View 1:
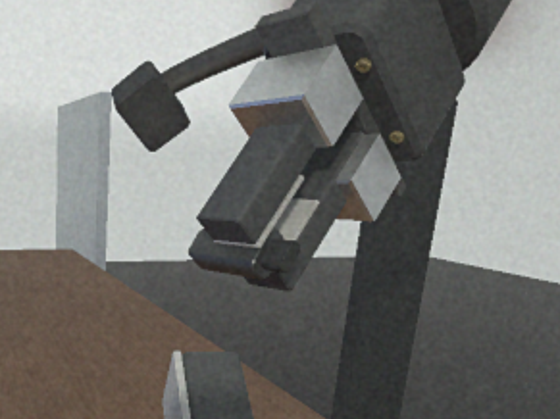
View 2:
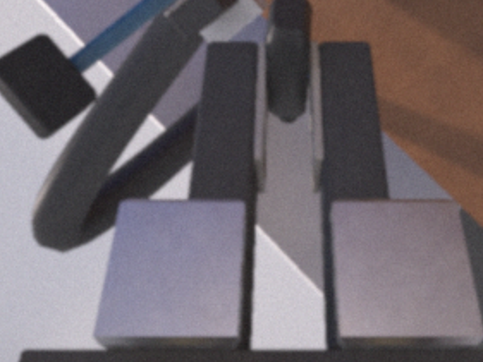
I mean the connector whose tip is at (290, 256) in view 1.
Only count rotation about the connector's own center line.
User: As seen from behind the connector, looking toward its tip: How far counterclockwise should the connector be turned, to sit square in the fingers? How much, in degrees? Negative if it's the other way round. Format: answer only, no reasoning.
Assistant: +5
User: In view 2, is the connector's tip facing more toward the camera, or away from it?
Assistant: away
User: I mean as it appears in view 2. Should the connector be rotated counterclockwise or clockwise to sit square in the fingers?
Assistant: counterclockwise
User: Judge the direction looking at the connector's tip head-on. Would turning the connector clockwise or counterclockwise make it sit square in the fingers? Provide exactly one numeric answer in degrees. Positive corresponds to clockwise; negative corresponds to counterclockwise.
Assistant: +5
